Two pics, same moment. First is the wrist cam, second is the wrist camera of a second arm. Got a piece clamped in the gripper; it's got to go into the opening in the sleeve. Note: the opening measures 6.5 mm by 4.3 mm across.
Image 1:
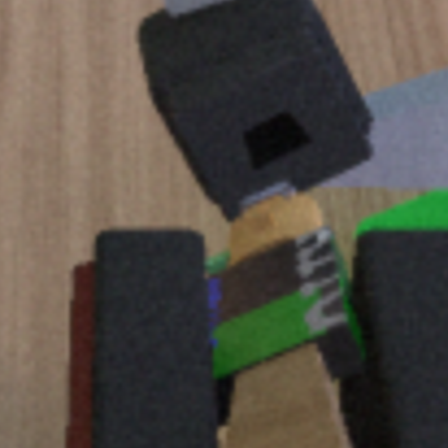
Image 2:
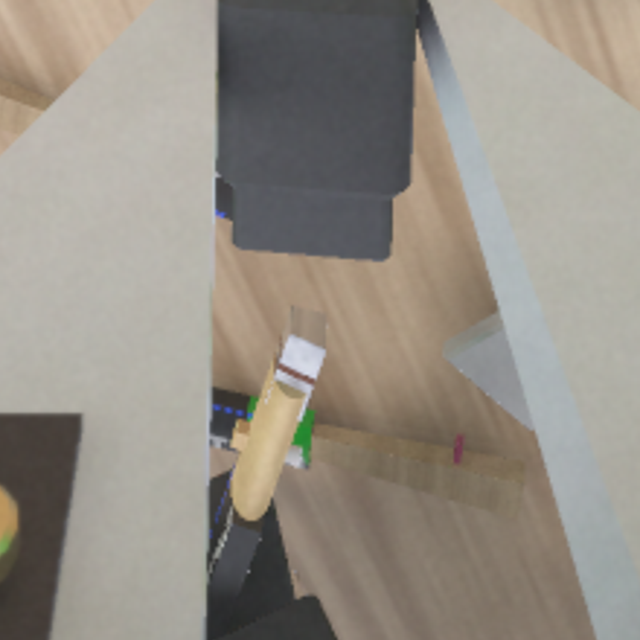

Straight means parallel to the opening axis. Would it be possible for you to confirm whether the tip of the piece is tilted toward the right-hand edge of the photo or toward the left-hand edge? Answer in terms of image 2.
It is tilted toward the right-hand edge.
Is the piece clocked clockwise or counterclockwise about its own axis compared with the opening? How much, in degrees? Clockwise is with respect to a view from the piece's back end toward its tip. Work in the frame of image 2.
clockwise, 2 degrees
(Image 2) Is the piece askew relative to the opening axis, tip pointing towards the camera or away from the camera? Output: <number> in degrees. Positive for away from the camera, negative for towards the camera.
-3
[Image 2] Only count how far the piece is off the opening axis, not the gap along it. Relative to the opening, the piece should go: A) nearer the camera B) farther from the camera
A
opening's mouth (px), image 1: (274, 138)
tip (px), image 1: (272, 208)
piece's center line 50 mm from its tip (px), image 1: (285, 417)
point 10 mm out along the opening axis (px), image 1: (292, 186)
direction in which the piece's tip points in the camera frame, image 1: [0.08, -0.09, 0.99]
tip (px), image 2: (309, 325)
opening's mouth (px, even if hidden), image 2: (316, 209)
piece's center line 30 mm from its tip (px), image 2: (218, 577)
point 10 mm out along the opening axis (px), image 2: (314, 310)
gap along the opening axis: 13.1 mm
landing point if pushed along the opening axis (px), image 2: (311, 196)
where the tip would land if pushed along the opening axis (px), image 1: (250, 143)
